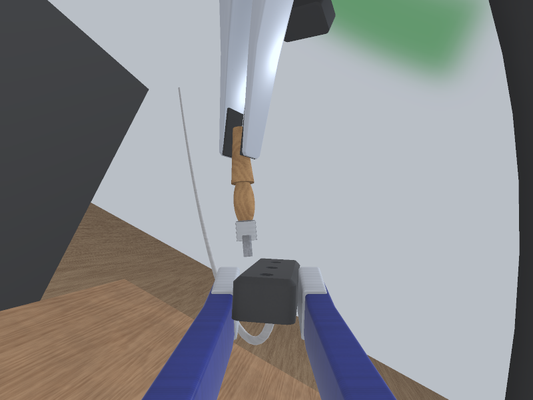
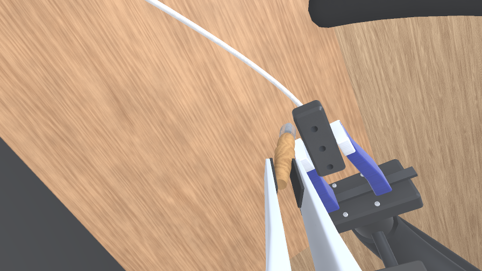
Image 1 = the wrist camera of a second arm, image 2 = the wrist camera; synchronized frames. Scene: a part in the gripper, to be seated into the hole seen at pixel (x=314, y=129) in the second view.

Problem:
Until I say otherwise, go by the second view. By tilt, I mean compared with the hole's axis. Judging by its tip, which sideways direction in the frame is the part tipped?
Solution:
Right

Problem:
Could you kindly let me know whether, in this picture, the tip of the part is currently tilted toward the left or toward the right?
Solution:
The tip is tilted toward the right.

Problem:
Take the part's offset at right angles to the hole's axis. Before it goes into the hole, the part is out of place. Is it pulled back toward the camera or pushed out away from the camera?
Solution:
Pulled back

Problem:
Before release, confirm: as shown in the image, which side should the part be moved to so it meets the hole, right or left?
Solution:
Right

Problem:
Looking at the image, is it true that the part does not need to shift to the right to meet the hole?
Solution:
No
